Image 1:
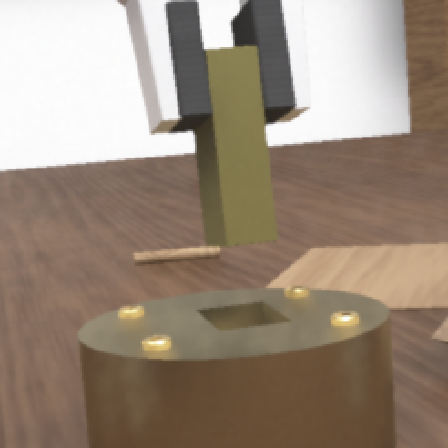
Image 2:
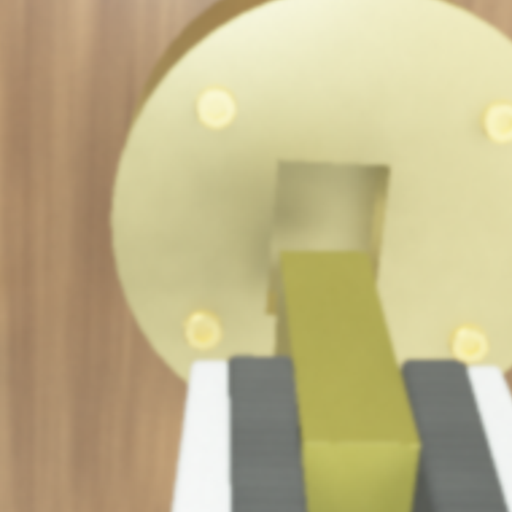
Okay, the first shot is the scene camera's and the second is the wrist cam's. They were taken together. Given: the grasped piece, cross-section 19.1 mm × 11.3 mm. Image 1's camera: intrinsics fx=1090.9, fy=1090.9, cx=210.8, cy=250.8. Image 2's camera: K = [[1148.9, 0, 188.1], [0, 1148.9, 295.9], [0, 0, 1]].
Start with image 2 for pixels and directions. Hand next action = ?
Swing the grasped piece's tail end 6.6° towards the camera, pivoting on its leading end. Shift the grasped piece 4 mm right and 4 mm towards the camera. Then guide it straight in.
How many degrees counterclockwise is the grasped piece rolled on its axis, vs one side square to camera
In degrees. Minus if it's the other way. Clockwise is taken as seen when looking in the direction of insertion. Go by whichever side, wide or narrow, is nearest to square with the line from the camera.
-12.1
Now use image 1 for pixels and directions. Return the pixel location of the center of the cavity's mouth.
(242, 315)
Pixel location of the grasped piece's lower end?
(240, 243)
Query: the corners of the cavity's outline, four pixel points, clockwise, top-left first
(195, 309), (262, 301), (292, 321), (219, 330)
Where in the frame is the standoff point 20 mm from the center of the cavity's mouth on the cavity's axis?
(235, 225)
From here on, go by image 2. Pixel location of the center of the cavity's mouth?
(326, 242)
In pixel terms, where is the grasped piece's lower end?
(318, 314)
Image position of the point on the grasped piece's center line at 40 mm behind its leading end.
(351, 508)
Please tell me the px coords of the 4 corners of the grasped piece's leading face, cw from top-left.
(279, 249), (367, 251), (355, 376), (272, 374)
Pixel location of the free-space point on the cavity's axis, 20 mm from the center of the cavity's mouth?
(341, 294)
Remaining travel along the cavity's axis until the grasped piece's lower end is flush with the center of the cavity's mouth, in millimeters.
15 mm
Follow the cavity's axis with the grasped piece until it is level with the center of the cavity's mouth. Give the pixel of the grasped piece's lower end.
(309, 274)
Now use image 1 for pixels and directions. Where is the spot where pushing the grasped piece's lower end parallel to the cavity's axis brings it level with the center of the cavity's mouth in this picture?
(245, 310)
